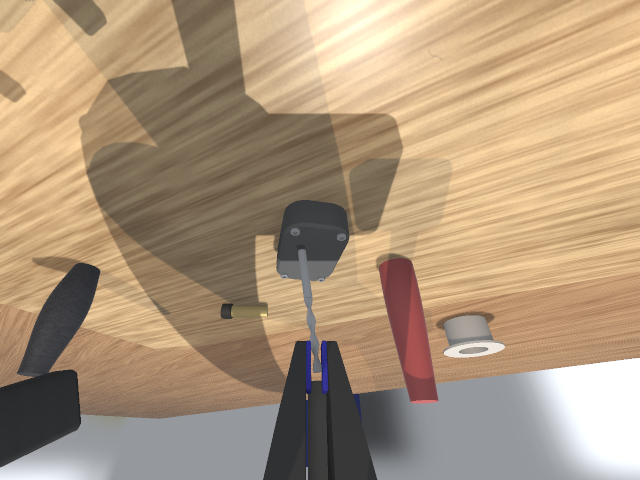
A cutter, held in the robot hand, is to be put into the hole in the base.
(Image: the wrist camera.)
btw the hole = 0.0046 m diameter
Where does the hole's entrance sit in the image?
(300, 247)

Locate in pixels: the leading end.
(301, 250)

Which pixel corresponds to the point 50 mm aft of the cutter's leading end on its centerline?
(315, 352)

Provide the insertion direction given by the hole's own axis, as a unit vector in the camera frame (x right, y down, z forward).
[0.00, -0.81, 0.59]

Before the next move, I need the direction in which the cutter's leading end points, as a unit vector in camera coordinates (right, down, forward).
[-0.13, -0.83, 0.54]

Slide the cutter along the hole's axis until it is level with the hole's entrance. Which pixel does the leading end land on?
(301, 247)

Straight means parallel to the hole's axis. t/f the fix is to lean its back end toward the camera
true

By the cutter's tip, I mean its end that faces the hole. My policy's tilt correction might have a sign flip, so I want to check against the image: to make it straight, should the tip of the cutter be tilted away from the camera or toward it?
The tip should be tilted away from the camera.

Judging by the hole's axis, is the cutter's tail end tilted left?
No

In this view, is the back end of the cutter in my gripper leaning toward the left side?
No

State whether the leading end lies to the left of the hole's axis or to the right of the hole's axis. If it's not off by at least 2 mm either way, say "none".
none

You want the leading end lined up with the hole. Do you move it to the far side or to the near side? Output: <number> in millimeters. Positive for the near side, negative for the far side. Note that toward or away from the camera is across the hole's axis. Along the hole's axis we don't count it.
0.6
